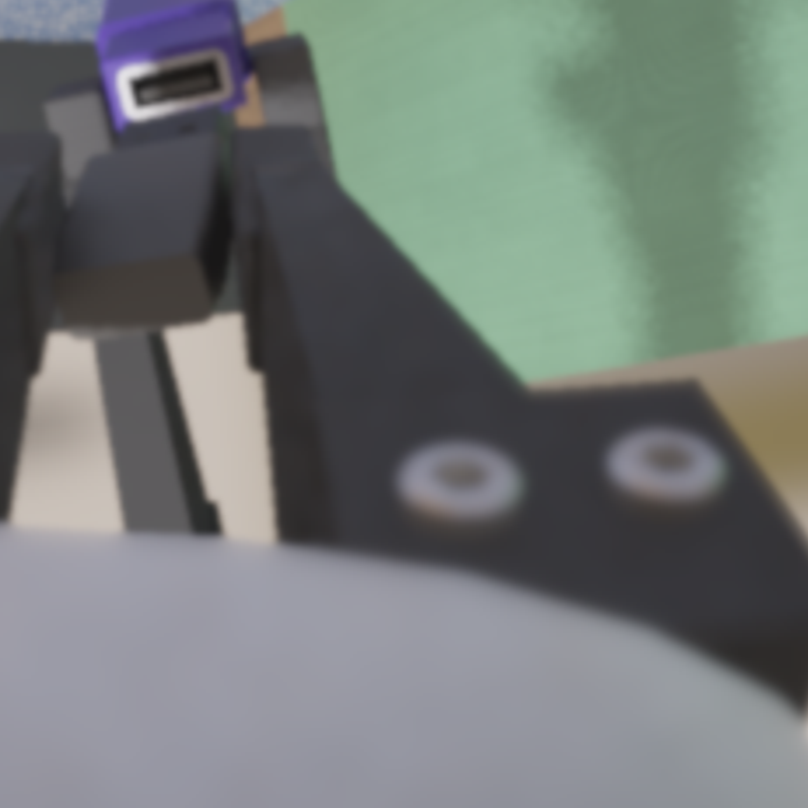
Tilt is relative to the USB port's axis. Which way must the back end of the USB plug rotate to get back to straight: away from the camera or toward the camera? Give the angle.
Toward the camera, 8°
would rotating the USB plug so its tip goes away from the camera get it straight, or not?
yes
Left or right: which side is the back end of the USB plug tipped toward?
Left
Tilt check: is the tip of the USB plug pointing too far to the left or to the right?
right
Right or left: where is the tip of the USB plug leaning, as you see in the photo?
right
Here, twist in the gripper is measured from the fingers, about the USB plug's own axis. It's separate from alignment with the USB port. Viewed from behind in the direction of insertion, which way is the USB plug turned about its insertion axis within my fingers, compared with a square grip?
Anticlockwise
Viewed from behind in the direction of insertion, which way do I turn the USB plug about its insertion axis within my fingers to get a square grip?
Clockwise
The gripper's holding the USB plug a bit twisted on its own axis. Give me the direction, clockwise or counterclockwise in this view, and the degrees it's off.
Counterclockwise, 13°
